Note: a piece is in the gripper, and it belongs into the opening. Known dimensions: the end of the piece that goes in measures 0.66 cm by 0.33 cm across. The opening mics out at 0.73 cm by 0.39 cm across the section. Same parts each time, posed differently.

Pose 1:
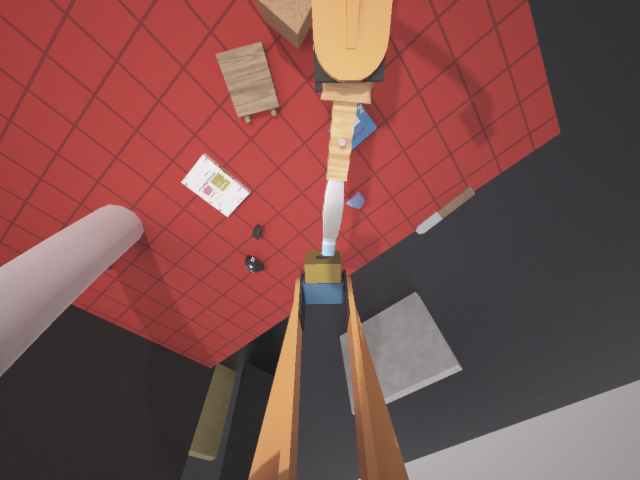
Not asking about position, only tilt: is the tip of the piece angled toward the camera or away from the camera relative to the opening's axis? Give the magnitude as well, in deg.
8 degrees away
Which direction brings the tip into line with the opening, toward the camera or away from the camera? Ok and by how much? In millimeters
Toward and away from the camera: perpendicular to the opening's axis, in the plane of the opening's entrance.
3.4 mm away
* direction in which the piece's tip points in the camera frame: [-0.08, 0.86, 0.50]
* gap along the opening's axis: 3.3 mm

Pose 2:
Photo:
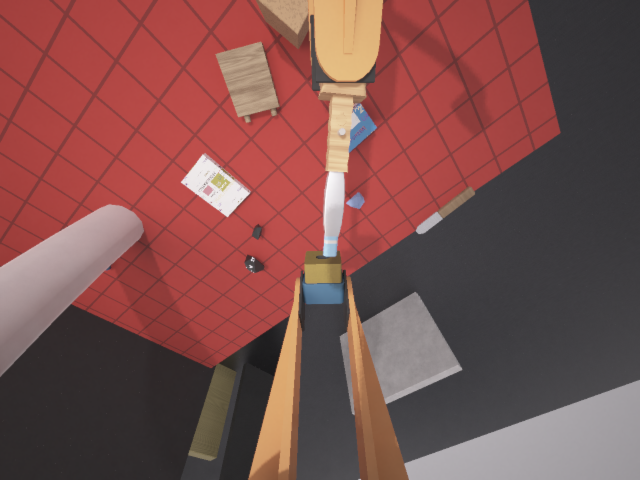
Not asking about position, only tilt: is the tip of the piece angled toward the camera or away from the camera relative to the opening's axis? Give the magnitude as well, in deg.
5 degrees toward
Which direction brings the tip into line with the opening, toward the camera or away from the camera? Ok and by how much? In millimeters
8.7 mm away
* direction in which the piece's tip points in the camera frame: [-0.06, 0.95, 0.30]
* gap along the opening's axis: 5.3 mm
